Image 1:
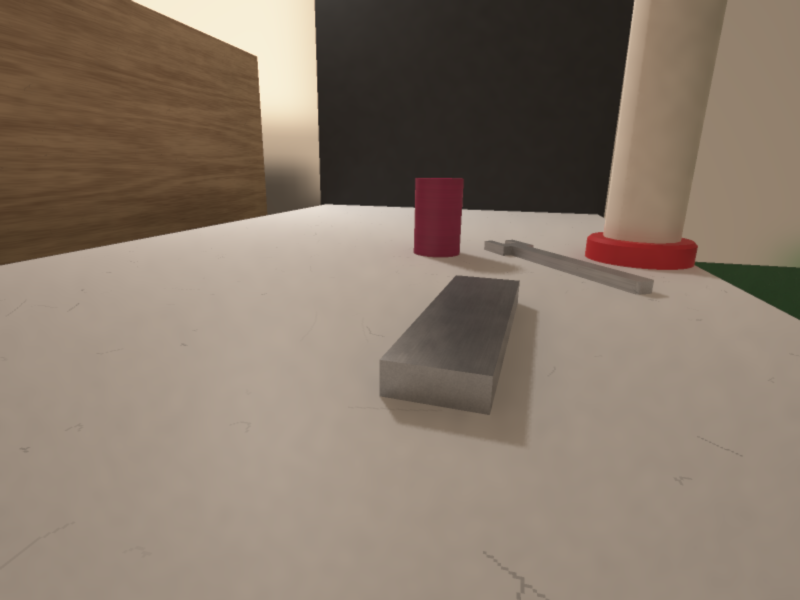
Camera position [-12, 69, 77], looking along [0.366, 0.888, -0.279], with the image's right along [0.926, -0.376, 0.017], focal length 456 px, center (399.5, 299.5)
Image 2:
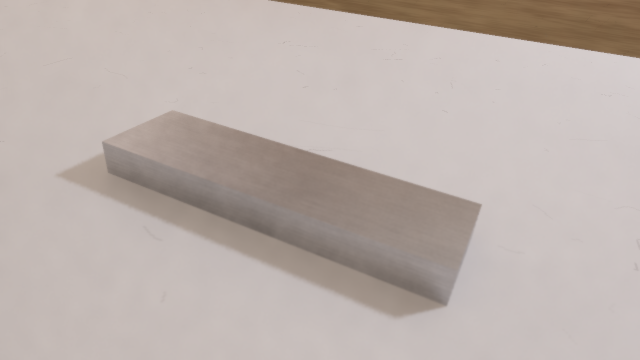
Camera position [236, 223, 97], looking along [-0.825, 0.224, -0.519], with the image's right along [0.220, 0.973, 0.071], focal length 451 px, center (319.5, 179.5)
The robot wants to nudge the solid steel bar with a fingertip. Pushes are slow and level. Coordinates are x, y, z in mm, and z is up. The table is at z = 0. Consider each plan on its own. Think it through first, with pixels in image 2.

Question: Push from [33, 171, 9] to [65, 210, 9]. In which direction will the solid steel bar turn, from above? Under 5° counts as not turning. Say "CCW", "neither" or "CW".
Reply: Center of mass: [280, 187]
Path: [92, 117] to [180, 147]
The line of the push goes through the center of mass.
That leaves almost no lever to turn it.
Answer: neither

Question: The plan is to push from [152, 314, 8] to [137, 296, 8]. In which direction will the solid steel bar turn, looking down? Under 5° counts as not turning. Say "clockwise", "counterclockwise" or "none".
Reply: Center of mass: [280, 187]
Path: [530, 270] to [452, 244]
The line of the push goes through the center of mass.
That leaves almost no lever to turn it.
Answer: none

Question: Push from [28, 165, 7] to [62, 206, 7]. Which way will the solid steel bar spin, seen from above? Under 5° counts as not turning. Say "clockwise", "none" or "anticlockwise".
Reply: Center of mass: [280, 187]
Path: [81, 118] to [172, 149]
The line of the push goes through the center of mass.
That leaves almost no lever to turn it.
Answer: none
